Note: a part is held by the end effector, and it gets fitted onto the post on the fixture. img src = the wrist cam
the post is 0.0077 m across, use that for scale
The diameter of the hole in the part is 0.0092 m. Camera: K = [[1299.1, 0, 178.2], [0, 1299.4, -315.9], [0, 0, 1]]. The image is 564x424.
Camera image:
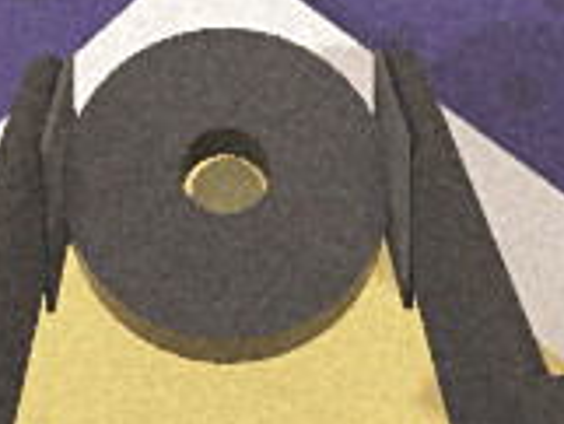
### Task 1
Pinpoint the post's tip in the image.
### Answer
(226, 192)

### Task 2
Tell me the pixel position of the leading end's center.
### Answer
(225, 196)

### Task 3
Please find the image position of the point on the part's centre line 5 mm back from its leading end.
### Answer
(225, 174)

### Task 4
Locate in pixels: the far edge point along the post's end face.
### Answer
(225, 158)

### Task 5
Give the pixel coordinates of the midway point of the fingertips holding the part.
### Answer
(224, 123)

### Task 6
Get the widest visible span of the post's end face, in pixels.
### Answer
73

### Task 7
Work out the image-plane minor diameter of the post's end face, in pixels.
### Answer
69

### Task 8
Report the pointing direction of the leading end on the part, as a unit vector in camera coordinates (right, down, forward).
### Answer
[0.03, 0.74, 0.67]

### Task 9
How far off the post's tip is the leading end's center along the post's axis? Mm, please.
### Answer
0 mm

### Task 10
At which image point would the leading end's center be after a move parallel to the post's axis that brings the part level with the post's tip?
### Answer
(225, 197)

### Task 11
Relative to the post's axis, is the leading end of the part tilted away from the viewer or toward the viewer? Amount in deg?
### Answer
0 degrees

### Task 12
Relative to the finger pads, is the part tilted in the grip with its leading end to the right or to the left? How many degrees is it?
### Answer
0 degrees
